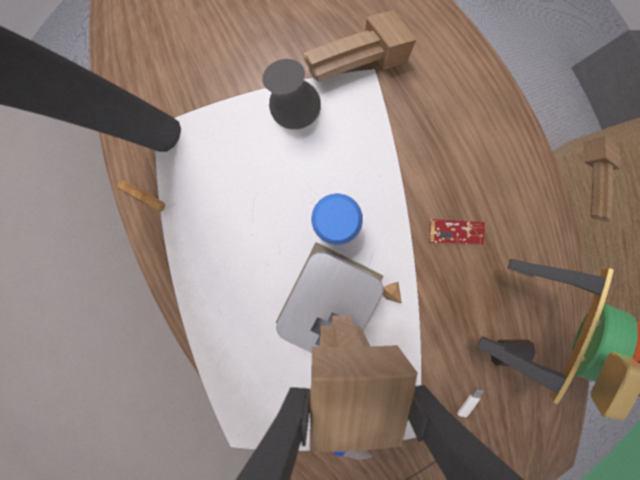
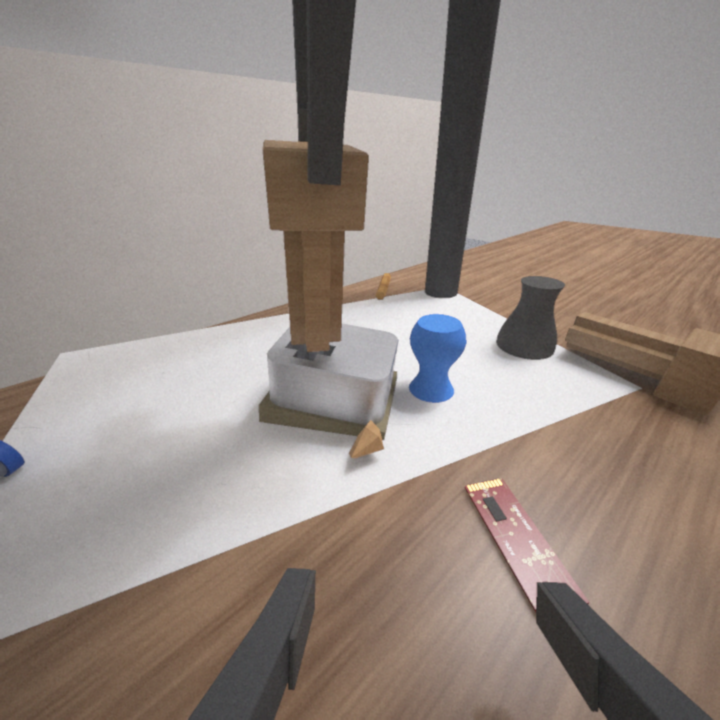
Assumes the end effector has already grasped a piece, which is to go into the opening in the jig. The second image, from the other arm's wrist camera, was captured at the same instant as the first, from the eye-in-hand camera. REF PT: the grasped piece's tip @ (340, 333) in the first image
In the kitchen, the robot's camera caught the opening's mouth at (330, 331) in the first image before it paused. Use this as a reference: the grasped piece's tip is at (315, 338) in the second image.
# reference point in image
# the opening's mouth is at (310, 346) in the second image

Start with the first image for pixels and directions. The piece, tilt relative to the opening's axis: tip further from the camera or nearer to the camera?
nearer

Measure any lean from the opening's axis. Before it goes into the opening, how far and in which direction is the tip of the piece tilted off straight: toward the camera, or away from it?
2° toward the camera

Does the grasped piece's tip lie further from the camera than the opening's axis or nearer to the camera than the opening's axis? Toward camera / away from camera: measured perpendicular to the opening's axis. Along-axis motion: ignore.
nearer

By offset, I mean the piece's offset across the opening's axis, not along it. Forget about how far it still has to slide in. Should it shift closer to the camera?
No

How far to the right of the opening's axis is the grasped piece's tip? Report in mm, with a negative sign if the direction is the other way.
7.3

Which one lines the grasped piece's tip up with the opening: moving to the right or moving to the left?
left

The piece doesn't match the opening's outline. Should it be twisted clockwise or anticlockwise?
clockwise

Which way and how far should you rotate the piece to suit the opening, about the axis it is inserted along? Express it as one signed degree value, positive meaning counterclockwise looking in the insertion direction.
-25°

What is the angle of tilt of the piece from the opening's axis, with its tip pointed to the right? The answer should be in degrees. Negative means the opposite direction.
-2

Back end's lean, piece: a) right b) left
a
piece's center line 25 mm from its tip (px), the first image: (343, 346)
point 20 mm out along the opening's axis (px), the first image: (331, 340)
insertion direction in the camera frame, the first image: [0.05, 0.02, 1.00]
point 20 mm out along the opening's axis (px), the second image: (311, 320)
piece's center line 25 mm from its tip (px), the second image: (314, 303)
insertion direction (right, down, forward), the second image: [-0.09, 0.84, 0.54]
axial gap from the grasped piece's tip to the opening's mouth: 10.4 mm
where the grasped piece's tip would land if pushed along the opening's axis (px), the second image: (315, 352)
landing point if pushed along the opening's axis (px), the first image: (339, 329)
